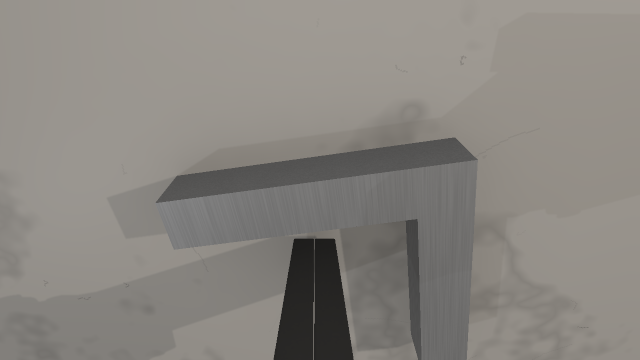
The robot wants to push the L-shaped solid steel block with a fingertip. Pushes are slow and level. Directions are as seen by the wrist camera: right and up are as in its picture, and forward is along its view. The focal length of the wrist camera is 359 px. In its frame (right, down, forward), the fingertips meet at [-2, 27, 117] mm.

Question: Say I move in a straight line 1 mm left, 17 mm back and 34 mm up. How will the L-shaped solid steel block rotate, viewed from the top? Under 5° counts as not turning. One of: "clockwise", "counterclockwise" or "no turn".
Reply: clockwise

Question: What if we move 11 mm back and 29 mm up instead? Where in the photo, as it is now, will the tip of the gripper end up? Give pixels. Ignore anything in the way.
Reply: [313, 175]
